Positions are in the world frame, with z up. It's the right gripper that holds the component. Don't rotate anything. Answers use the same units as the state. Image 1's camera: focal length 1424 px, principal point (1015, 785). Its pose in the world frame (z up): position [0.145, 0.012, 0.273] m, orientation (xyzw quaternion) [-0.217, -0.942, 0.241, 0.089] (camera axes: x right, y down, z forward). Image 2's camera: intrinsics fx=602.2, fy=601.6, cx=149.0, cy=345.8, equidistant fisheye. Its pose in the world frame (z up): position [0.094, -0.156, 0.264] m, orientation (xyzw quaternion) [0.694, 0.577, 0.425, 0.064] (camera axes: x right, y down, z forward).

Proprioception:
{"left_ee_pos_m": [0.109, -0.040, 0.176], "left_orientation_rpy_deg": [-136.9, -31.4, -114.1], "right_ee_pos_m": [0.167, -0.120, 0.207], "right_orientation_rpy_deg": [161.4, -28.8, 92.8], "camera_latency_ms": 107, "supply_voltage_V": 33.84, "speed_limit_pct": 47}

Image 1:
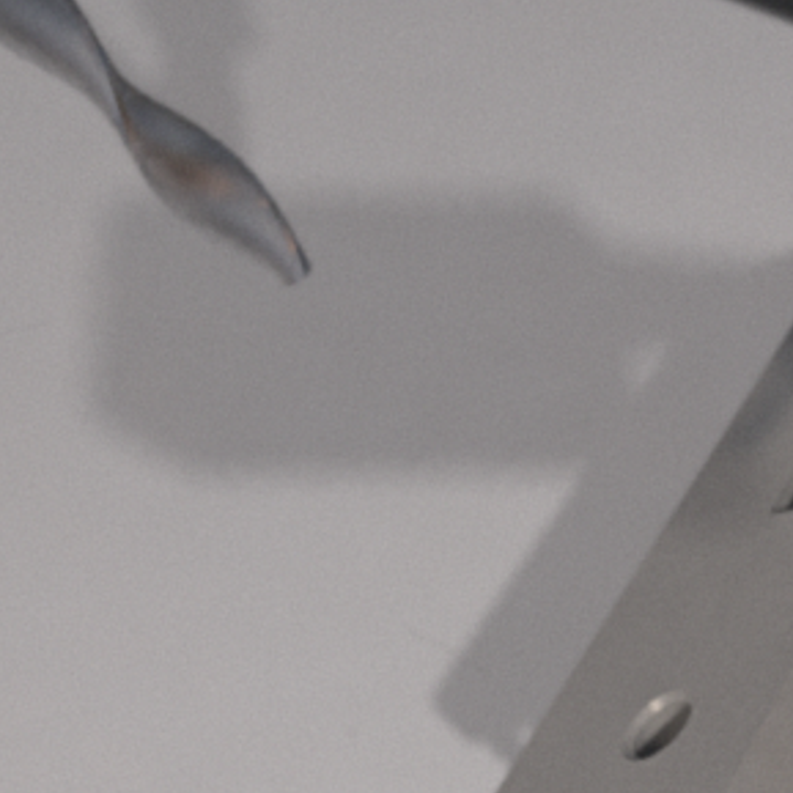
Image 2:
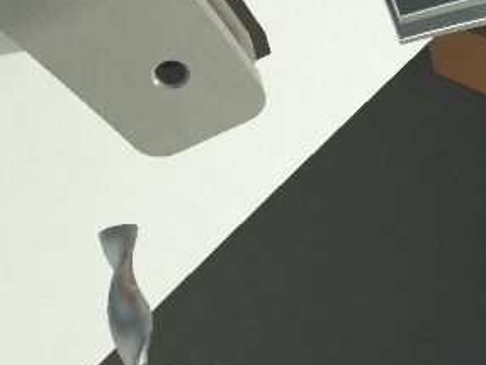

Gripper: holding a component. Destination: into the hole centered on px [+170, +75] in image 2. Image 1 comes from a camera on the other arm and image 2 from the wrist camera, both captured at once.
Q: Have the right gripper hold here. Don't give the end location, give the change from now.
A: [0.000, 0.000, 0.000]

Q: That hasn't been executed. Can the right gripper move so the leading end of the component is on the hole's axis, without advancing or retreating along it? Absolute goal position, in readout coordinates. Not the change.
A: [0.172, -0.107, 0.211]
